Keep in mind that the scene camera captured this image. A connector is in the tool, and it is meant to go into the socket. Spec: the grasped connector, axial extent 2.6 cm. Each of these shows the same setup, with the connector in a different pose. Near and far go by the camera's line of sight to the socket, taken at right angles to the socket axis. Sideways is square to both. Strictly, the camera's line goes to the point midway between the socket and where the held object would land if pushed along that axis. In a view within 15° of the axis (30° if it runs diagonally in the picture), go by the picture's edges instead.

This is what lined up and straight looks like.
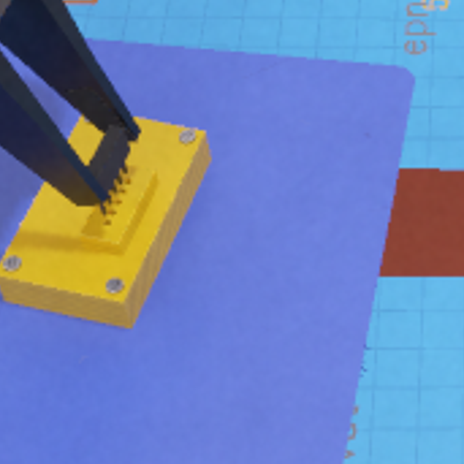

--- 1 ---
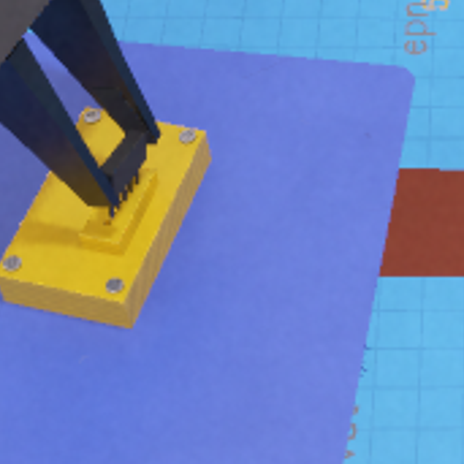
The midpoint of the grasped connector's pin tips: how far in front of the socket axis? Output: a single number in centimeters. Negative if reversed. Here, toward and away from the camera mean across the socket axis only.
0.19

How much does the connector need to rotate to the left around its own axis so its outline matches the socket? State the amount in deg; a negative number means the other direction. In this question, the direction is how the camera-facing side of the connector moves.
-4

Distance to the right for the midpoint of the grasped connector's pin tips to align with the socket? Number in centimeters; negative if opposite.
-0.26
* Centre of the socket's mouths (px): (117, 201)
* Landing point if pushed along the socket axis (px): (125, 203)

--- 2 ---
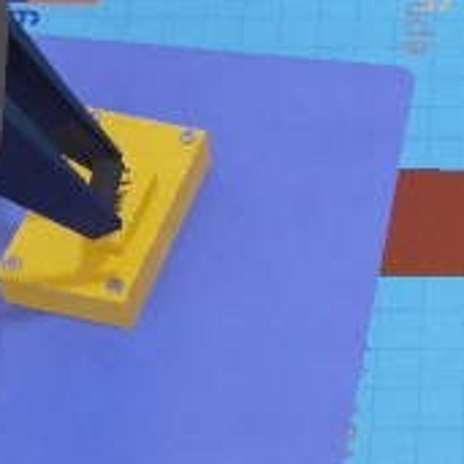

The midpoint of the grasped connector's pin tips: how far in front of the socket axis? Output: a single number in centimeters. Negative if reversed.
0.55

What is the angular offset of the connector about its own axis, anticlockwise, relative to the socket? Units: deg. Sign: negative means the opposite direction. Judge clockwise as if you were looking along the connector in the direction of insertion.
-1

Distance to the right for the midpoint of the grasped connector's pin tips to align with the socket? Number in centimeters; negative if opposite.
-0.18
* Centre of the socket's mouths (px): (117, 201)
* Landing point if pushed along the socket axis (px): (125, 210)
